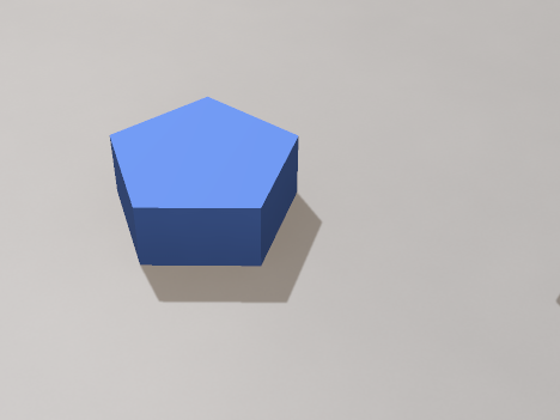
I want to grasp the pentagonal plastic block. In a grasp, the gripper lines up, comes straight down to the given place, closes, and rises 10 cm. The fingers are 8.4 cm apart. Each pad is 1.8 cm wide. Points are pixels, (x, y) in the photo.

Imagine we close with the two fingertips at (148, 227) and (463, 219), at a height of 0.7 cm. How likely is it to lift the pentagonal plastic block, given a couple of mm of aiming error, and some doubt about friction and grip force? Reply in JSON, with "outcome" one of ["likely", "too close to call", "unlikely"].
{"outcome": "unlikely"}
